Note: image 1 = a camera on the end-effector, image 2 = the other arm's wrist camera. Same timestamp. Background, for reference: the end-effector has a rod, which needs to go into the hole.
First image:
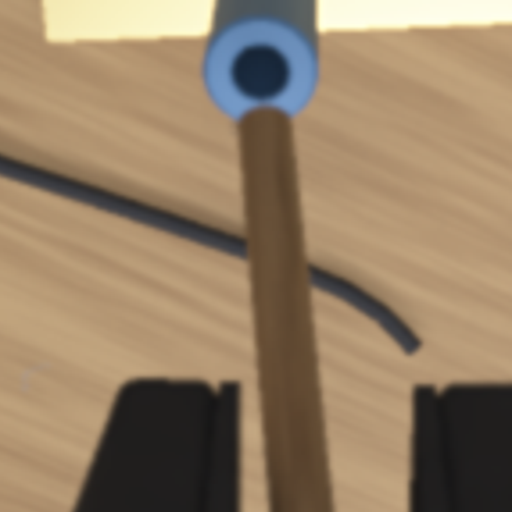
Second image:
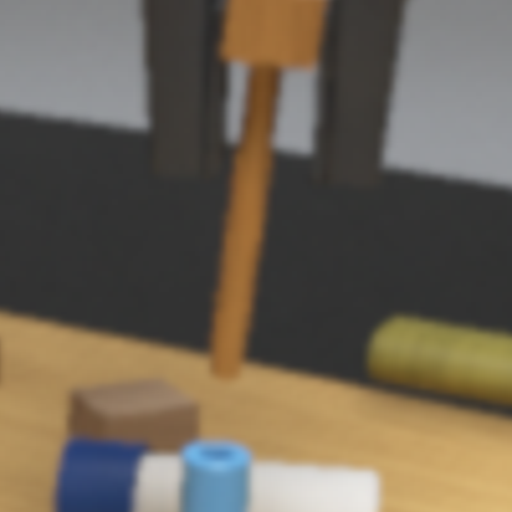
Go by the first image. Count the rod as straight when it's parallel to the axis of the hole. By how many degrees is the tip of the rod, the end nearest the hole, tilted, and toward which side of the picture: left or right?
6.9° to the left
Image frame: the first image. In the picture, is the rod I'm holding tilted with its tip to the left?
Yes
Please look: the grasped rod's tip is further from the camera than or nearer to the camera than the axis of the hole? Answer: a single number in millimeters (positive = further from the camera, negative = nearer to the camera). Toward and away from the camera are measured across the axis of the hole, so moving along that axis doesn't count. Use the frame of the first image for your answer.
0
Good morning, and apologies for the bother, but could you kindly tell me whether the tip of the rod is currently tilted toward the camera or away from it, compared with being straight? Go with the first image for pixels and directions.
Toward
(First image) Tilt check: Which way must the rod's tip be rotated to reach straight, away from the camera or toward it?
The tip must be rotated 22.3° away from the camera.
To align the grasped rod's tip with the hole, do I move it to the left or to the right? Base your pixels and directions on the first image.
left
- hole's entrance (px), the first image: x=260, y=72
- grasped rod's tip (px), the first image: x=264, y=125
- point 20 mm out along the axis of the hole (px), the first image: x=252, y=155
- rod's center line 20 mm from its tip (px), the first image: x=282, y=309
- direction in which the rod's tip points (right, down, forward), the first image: [-0.09, -0.75, 0.66]
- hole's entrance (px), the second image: x=216, y=453
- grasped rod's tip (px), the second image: x=225, y=370
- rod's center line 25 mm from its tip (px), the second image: x=244, y=227
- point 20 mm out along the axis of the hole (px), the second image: x=222, y=317
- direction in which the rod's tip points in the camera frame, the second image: [-0.11, 0.71, 0.70]
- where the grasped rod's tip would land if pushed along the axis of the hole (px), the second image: x=221, y=454
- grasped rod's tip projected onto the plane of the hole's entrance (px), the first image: x=268, y=75
